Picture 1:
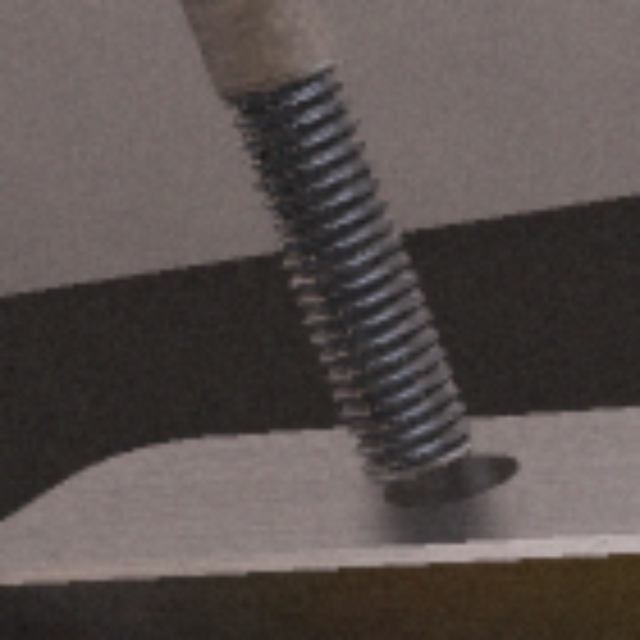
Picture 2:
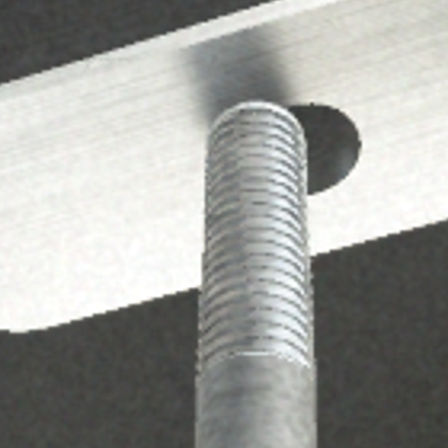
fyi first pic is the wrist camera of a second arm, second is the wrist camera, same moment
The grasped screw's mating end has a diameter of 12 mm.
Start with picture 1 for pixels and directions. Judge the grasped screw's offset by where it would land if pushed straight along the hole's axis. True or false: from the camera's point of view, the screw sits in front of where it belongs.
False

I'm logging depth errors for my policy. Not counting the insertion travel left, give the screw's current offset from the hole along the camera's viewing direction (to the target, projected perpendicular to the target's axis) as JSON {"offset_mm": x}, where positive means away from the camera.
{"offset_mm": 6.1}

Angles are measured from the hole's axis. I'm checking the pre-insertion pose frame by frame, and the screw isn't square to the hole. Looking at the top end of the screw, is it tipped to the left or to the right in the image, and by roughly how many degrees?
To the left, about 3.9°

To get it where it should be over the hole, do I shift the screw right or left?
right

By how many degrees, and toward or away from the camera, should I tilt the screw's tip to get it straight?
4.1 degrees, away from the camera.

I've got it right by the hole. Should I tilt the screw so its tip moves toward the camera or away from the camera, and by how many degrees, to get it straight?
Tip away from the camera, 4.1°

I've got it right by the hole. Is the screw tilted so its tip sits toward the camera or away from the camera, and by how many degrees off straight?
Tip toward the camera, 4.1°
